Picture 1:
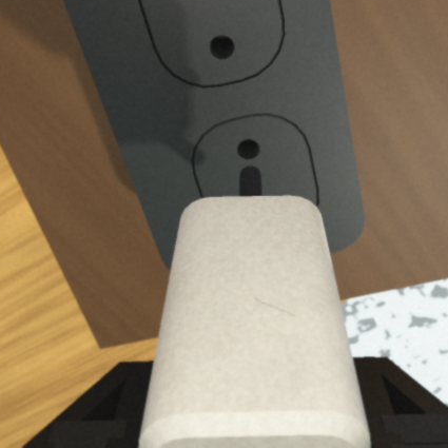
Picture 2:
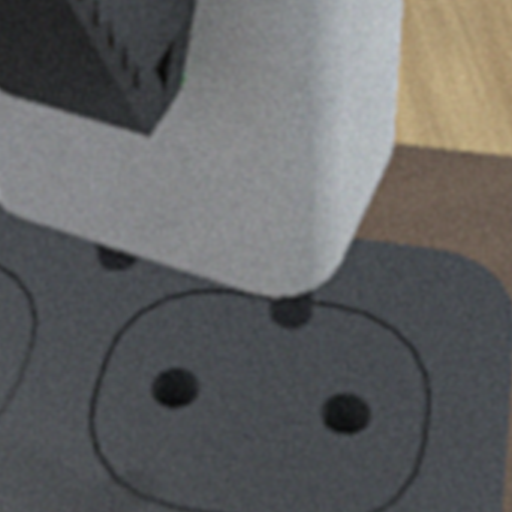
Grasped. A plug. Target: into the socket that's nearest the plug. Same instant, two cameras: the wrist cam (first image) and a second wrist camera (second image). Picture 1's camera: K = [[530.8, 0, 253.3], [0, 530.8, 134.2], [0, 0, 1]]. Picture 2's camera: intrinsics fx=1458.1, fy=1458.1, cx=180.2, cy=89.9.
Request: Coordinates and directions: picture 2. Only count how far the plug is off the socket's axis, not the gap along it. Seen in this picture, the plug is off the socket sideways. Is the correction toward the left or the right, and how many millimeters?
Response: Toward the right, 5.2 mm

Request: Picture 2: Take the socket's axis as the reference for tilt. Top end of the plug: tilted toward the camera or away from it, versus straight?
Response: Toward

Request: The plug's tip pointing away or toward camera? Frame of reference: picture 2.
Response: away

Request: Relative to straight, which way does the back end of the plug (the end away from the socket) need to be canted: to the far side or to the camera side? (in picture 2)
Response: Far side

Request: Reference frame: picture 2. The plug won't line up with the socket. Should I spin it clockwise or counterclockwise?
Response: Spin it 12.0° counterclockwise.
